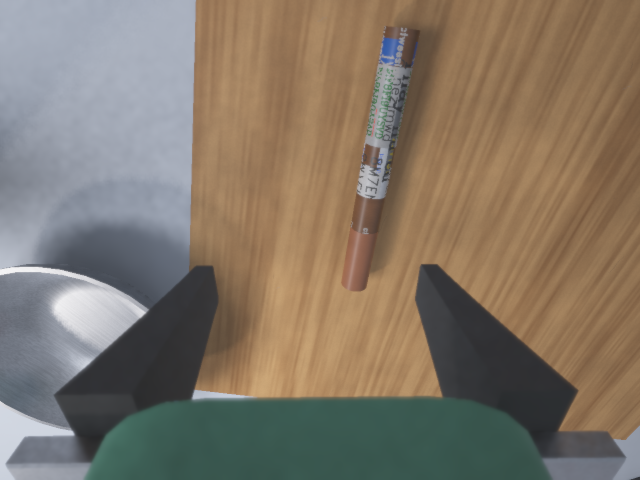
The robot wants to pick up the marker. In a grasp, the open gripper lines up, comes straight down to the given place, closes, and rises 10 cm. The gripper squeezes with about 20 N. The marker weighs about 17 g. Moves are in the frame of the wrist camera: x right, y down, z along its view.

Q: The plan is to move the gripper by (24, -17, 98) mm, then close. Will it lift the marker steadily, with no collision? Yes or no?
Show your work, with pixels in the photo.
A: Open fingertips: (303, 234) and (415, 234)
Their height above the table: 7 mm
Way in: clear.
The fingers overlap it by 9 mm from their tips.
Width at the pads: 17 mm
Once gripped, the pads press on it head-on.
Weight: about 17 g
Center of mass: (373, 178), 33 mm horizontally from the middle of where it's gripped
The pads can hold that.
Answer: Yes
